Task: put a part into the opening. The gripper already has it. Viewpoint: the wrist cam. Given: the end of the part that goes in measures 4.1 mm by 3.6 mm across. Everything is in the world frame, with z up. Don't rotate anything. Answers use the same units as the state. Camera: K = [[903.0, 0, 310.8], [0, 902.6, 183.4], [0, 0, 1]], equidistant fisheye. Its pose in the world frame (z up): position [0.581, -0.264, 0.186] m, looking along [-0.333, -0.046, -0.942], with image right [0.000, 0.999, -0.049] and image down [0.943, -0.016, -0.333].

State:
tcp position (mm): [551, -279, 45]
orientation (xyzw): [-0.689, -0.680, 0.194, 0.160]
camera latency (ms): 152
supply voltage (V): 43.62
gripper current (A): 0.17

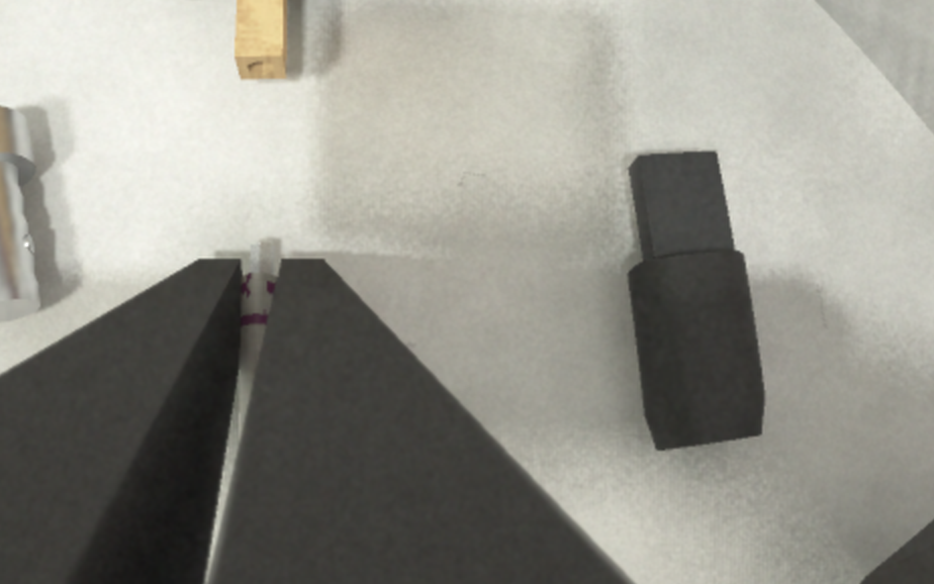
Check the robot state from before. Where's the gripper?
[551, -279, 45]

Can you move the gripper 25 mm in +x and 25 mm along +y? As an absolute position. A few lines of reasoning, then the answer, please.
Now at [551, -279, 45]
Move by [25, 25, 0]
x: 551 + 25 = 576
y: -279 + 25 = -254
z: 45 + 0 = 45
=> [576, -254, 45]
